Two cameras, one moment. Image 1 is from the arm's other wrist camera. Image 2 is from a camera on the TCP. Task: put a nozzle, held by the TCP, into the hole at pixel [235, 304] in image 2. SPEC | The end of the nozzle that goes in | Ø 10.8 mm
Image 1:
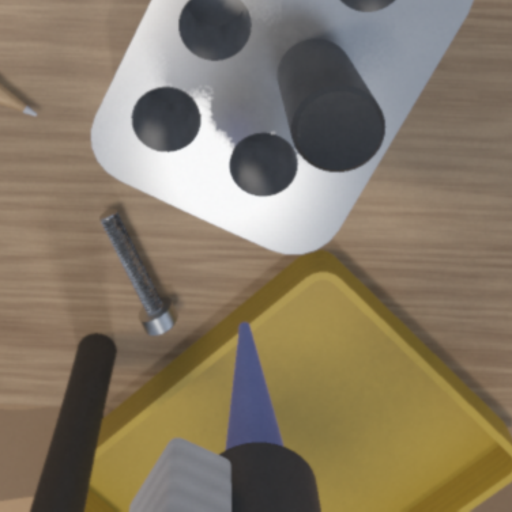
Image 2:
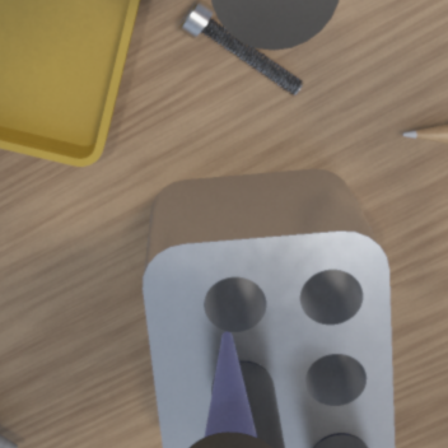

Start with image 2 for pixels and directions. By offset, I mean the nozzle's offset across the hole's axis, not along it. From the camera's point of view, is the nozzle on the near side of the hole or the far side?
The near side.
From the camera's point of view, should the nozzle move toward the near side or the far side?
Toward the far side.
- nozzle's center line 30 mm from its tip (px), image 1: (255, 454)
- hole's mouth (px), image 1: (263, 165)
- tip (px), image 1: (244, 326)
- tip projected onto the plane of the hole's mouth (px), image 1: (239, 230)
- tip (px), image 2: (227, 336)
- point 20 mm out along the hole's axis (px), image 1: (268, 204)
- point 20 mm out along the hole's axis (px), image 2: (240, 354)
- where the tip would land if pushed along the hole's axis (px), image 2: (219, 245)
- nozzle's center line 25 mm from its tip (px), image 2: (230, 426)
